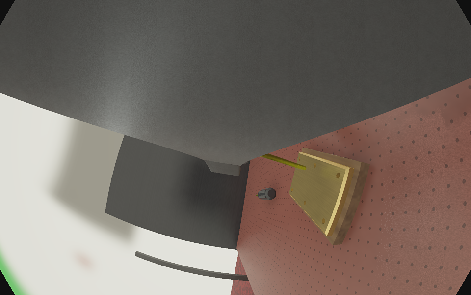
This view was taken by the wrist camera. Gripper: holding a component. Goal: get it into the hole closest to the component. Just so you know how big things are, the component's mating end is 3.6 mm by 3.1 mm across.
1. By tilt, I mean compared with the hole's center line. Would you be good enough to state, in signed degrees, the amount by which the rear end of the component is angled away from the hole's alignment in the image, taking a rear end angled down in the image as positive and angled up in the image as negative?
-6.3°

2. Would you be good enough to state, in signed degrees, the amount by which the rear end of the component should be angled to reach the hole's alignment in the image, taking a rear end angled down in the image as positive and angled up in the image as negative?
+6.3°

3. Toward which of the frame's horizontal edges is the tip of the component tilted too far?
Toward the bottom edge

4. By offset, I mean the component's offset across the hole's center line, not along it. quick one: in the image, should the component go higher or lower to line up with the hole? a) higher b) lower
a

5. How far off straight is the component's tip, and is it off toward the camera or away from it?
19.2°, away from the camera

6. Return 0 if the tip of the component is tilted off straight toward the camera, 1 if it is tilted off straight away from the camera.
1
